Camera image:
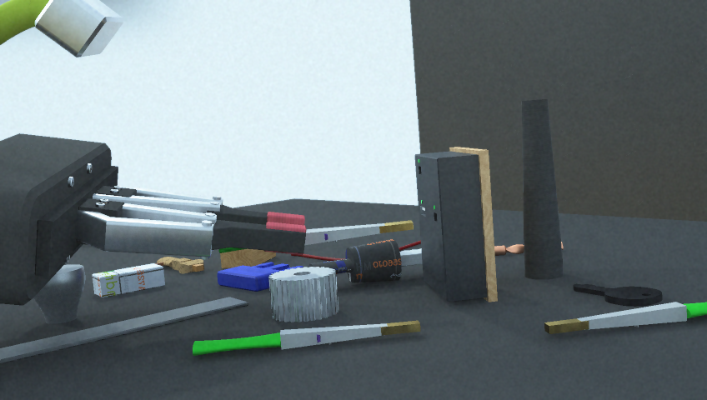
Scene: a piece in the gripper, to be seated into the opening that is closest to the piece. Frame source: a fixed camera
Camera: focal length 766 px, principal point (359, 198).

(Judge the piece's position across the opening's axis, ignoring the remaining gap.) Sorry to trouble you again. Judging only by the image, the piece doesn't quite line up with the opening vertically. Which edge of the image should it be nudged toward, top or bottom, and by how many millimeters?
Top, 2.6 mm
